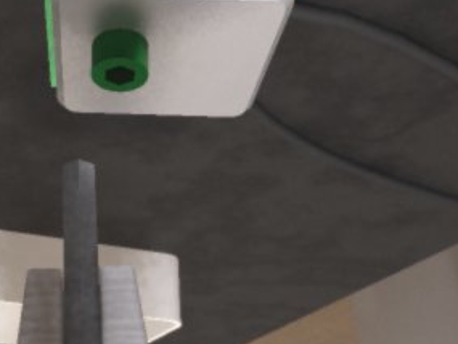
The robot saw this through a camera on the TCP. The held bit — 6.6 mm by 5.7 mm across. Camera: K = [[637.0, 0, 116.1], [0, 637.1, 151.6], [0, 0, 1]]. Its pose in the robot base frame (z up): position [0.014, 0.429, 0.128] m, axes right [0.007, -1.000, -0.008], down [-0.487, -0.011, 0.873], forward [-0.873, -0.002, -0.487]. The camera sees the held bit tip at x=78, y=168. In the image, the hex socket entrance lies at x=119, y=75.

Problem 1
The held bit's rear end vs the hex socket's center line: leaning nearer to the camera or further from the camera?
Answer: Nearer

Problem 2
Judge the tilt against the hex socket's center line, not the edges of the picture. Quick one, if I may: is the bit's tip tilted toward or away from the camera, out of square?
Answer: Away

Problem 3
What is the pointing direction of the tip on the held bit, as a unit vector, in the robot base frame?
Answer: [-0.18, 0.06, -0.98]

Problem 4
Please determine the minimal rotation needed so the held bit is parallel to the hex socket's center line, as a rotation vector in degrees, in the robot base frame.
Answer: [-4, -11, 0]

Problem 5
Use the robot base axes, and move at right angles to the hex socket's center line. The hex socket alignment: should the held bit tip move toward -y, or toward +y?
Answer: -y

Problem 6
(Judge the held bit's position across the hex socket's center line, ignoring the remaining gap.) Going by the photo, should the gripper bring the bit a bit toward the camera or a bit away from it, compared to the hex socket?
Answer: A bit away from the camera, 3.6 mm.

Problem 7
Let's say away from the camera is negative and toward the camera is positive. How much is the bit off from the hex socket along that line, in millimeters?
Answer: +3.6 mm

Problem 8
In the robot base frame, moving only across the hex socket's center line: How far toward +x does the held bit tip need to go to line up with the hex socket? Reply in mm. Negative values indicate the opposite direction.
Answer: -3.8

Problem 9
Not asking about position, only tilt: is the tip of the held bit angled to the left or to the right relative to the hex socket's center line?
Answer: Left

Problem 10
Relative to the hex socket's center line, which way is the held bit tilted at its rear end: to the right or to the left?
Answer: Right
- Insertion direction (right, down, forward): [0.01, -0.87, 0.49]
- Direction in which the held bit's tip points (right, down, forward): [-0.06, -0.77, 0.64]
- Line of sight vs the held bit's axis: 52°
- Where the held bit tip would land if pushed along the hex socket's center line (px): x=83, y=64
